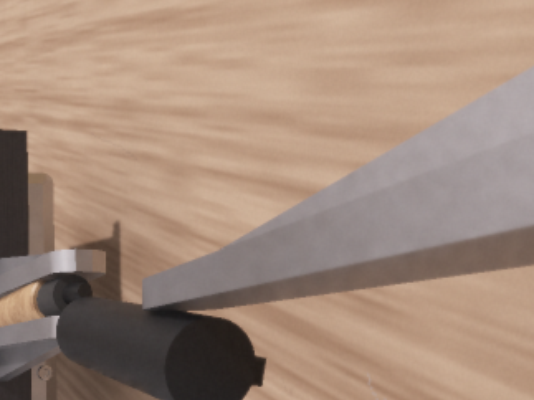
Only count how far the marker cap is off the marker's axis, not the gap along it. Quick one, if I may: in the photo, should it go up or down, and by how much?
Up, 7.5 mm
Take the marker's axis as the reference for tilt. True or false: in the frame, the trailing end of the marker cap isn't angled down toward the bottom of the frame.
False
